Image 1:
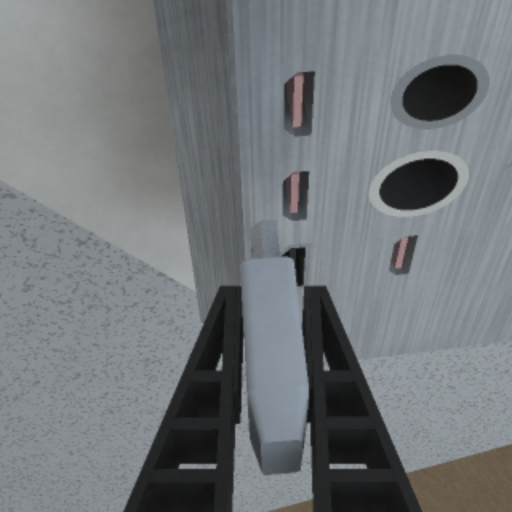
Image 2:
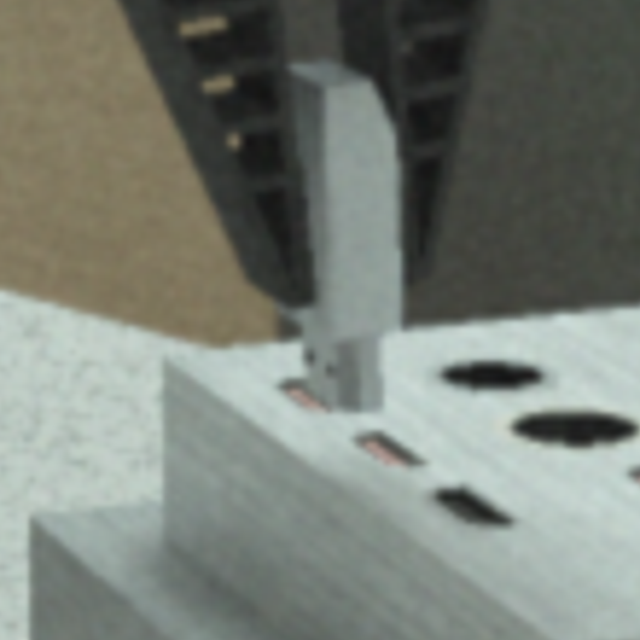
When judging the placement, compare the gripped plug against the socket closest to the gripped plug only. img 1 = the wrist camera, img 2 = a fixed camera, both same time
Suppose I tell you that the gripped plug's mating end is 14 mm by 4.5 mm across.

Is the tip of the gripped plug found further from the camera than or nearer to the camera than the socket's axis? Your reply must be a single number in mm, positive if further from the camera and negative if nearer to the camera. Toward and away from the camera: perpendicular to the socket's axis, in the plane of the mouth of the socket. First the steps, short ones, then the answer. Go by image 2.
Image 2: tip at [340, 397], socket at [386, 449]
Image 1: tip at [263, 243], socket at [295, 197]
Let g be the gap along the axis, d the offset away from image 2's camera, and s the offset to the right in image 2
s ≈ -5.2 mm
In image 2 it looks 5.7 mm out along the axis: 0.96 g + 0.29 d = 5.7
In image 1 it looks 7.0 mm out along the axis: 0.79 g - 0.53 d + 0.31 s = 7.0
Solving: g = 7.5 mm, d = -5.1 mm
Final answer: -5.1
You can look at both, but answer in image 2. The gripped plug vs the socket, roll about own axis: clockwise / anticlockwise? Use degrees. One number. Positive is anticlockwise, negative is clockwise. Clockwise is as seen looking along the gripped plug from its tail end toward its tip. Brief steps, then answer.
Across its tip, its midline runs from [321, 400] to [359, 395]
Matched to the socket, that would run from [321, 400] to [359, 395]
So it's rolled about 0°
Final answer: 0
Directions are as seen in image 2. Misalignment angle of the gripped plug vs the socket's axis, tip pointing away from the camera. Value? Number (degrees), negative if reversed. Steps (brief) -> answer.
If it were straight, the gripped plug would be seen about 74° from end-on
It's seen about 73° from end-on
Its tail end leans 74 - 73 = 1° nearer to the camera, so its tip points further from the camera
Final answer: 1
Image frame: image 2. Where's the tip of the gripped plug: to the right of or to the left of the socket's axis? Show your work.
Tip at [340, 397], socket at [386, 449]
Gap along the axis ≈ 7.5 mm
Pushed straight in, it lands at [339, 462]
Its miss has a component of 46.7 px to the left
Scale that way ≈ 9.01 px/mm
Offset = 46.7 / 9.01 = 5.2 mm
Final answer: left
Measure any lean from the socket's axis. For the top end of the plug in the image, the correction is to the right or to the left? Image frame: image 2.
right
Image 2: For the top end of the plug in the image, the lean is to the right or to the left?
left
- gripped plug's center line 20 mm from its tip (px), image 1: [272, 347]
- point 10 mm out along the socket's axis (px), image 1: [303, 242]
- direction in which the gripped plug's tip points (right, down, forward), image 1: [-0.08, -0.70, 0.71]
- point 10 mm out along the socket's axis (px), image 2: [387, 364]
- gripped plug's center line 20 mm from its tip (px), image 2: [334, 223]
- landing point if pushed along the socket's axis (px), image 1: [258, 210]
